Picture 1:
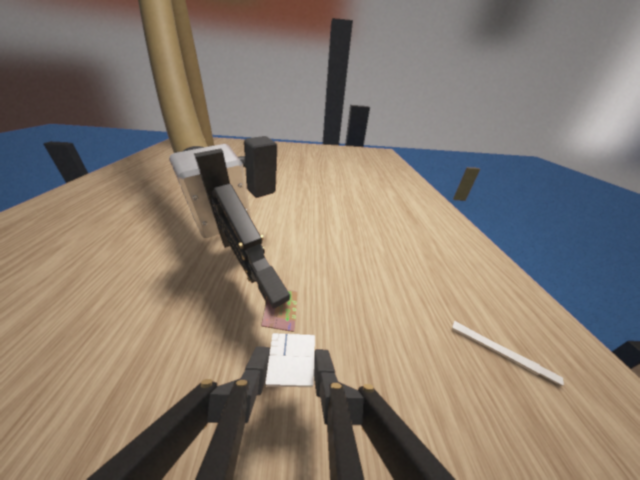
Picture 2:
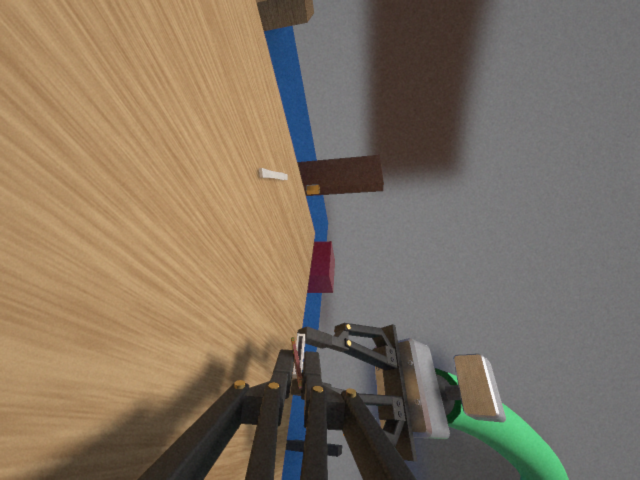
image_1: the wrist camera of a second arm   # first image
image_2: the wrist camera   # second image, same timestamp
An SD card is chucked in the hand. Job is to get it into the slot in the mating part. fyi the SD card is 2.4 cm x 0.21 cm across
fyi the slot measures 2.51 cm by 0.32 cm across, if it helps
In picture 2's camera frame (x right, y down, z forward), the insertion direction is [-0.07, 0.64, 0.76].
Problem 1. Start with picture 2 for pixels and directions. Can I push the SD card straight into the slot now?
No. Twist the SD card 19° clockwise, as seen from its tail end. Shift the SD card 1.1 mm right and 11.4 mm up in the image. Then push it straight in.
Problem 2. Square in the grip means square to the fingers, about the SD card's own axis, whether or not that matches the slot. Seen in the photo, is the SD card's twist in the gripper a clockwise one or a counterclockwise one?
It's a counterclockwise twist.
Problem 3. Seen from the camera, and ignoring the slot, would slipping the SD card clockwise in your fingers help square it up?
Yes
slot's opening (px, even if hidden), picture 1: (293, 335)
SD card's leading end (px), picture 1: (278, 329)
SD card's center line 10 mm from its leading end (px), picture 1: (279, 315)
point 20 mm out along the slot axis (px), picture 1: (295, 308)
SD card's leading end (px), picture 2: (296, 368)
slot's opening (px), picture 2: (299, 353)
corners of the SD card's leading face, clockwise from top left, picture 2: (291, 351), (294, 350), (302, 387), (299, 388)
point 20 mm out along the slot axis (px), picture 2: (299, 345)
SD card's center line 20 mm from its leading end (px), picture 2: (296, 361)
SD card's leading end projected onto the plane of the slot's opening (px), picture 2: (296, 370)
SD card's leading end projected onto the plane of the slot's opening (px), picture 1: (277, 335)
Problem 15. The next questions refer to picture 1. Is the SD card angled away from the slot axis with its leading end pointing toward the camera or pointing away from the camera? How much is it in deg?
0°
